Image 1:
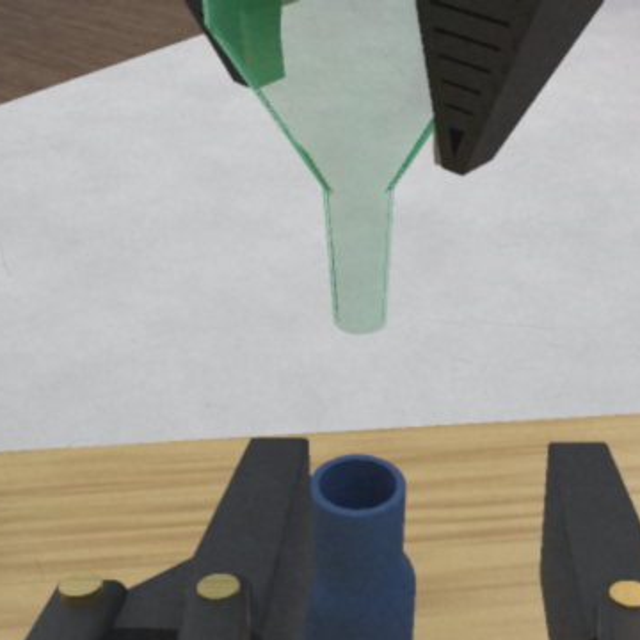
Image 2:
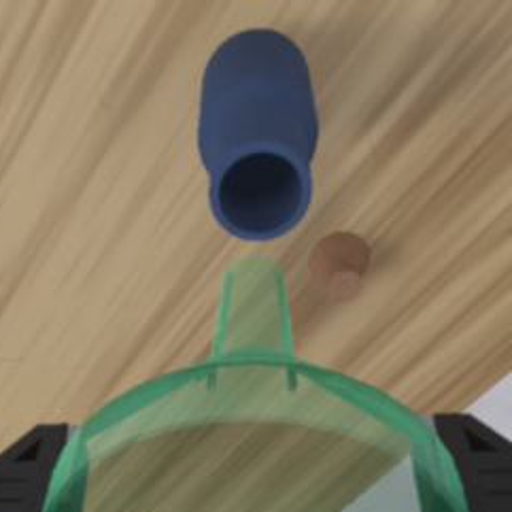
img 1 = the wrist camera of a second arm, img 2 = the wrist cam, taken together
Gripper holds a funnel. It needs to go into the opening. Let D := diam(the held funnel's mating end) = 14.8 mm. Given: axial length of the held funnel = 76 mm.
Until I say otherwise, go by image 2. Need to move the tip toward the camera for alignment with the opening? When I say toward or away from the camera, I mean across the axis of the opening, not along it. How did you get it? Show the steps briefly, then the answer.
Image 2: tip at (253, 283), opening at (260, 194)
Image 1: tip at (360, 320), opening at (357, 483)
Let g be the gap along the axis, d the offset away from image 2's camera, and s the offset to the right in image 2
s ≈ -2.0 mm
In image 2 it looks 16.1 mm out along the axis: 0.41 g + 0.91 d + 0.01 s = 16.1
In image 1 it looks 36.2 mm out along the axis: 0.76 g - 0.47 d - 0.44 s = 36.2
Solving: g = 44.9 mm, d = -2.5 mm
Answer: No
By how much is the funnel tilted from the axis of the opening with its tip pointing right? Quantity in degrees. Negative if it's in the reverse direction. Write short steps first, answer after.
Tip at (253, 283)
50 mm back along its center line: (250, 454)
If it were straight, that would be at (258, 454)
The difference has a component of 8.4 px left
At about 6.7 px/mm, that's 8.4 / 6.7 = 1.3 mm
Its rear end leans asin(1.3 / 50) = 1° that way, so its tip points right
Answer: 1
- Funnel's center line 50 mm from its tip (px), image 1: (357, 98)
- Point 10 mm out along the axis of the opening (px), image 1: (358, 451)
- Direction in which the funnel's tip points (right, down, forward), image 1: [-0.02, 0.81, 0.59]
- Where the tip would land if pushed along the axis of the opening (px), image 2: (250, 184)
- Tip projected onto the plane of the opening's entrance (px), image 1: (358, 475)
